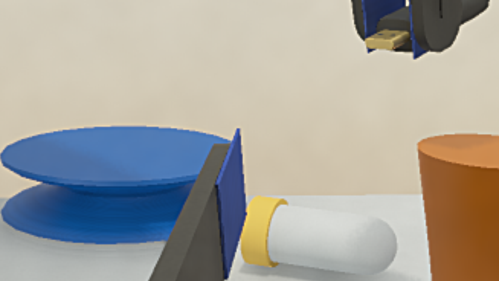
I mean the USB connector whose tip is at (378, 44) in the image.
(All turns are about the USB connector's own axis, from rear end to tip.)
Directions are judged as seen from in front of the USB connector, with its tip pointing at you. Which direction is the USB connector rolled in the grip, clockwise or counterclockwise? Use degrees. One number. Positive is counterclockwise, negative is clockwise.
+3
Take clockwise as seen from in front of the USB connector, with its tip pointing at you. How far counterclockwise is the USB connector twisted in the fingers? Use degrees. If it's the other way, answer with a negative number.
+3
